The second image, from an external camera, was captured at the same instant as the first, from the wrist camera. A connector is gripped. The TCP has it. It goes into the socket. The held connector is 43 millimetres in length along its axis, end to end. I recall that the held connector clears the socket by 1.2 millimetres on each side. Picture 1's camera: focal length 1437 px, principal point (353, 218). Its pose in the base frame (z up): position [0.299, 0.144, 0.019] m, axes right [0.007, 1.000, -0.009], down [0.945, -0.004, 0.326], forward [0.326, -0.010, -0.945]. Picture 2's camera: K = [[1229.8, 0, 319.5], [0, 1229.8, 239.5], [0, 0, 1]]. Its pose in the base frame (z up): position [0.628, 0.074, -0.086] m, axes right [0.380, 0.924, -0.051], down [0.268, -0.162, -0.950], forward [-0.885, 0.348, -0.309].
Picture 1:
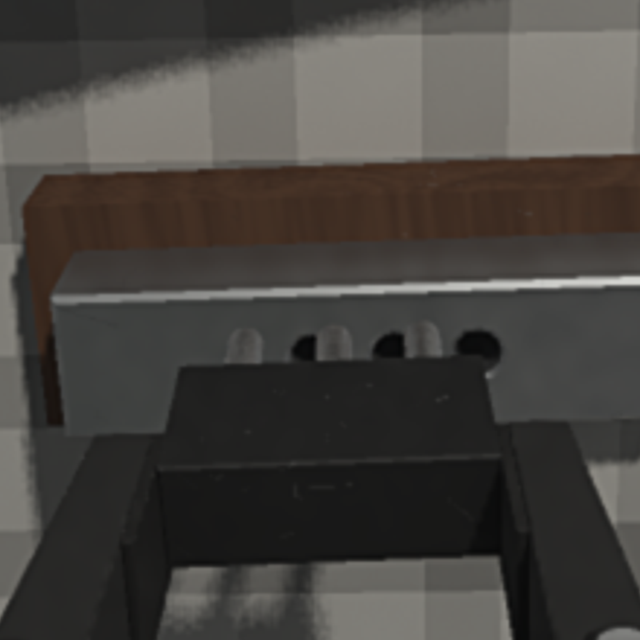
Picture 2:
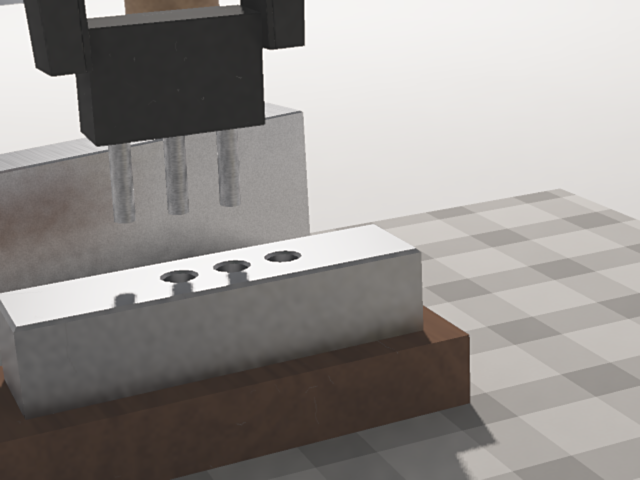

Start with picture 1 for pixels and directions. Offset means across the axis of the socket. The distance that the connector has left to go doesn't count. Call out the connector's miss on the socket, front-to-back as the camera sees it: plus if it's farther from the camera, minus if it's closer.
-8 mm
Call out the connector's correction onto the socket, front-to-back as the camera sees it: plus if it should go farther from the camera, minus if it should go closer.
+8 mm
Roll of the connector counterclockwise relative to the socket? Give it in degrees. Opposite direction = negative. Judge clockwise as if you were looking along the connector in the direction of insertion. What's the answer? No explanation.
0.0
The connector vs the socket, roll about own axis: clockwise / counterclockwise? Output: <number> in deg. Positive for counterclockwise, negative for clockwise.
0.0
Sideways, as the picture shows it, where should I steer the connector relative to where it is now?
Further right
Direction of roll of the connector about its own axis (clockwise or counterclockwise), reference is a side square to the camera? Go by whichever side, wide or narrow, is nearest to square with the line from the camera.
counterclockwise
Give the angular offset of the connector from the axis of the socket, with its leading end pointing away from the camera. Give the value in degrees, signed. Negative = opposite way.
-2.4
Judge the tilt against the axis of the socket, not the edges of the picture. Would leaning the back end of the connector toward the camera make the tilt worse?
No
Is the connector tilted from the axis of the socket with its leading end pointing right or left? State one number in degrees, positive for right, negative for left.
-0.9
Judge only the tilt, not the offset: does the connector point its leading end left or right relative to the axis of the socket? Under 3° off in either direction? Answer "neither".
neither
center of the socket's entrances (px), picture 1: (395, 356)
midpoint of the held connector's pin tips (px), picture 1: (333, 339)
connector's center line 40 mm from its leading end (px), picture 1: (331, 500)
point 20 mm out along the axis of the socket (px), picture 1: (398, 419)
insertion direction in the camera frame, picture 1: [0.01, -0.33, 0.95]
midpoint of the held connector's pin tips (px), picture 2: (178, 211)
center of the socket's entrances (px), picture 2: (231, 266)
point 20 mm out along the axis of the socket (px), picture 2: (225, 177)
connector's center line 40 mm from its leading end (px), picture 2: (167, 28)
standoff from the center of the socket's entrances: 12 mm
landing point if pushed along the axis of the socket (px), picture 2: (183, 262)
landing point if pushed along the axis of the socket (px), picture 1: (335, 306)
